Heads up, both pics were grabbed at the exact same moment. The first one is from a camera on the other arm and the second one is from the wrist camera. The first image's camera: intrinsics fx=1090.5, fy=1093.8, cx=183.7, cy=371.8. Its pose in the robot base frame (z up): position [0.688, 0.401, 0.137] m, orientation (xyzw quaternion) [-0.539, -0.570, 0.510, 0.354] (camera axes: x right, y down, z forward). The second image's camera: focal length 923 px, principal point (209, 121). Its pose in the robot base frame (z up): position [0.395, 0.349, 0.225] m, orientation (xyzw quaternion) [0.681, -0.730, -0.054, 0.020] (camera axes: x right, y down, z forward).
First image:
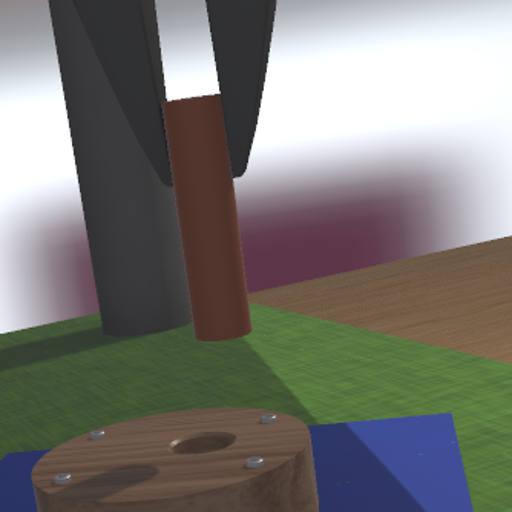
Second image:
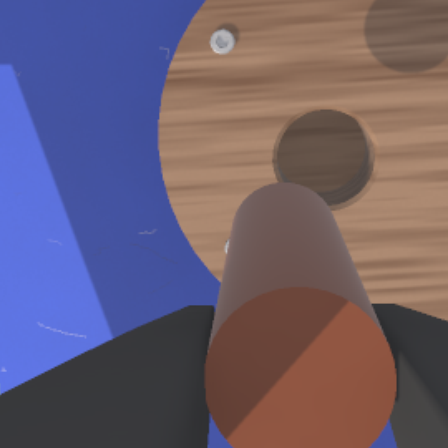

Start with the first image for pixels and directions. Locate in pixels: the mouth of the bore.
(202, 442)

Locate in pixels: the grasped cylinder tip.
(223, 333)

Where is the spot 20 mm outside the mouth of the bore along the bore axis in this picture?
(192, 381)

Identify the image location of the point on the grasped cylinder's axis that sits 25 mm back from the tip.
(212, 254)

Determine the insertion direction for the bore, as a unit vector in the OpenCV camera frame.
[0.15, 0.96, 0.23]

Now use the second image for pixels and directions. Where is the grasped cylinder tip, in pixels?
(283, 234)

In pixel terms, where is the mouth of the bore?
(326, 158)

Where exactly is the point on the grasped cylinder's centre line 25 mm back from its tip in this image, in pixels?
(287, 267)

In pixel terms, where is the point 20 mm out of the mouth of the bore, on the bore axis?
(335, 174)

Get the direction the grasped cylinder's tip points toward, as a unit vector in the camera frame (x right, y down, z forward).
[0.06, -0.07, 1.00]

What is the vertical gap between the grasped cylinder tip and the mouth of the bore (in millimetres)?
32.5

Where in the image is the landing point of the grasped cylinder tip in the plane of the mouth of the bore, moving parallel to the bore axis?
(278, 198)

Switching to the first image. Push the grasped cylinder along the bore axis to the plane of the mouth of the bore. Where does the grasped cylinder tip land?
(237, 432)

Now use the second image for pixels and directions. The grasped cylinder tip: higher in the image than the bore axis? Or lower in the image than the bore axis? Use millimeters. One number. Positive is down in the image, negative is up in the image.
8.5

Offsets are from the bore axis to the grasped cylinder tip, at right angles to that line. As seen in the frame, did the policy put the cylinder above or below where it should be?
Below

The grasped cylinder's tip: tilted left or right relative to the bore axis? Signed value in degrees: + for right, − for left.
1

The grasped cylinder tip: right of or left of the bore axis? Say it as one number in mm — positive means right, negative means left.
-9.8

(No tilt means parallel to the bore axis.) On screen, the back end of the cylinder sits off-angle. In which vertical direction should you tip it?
Down

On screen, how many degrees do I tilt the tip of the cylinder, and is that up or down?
2°, up
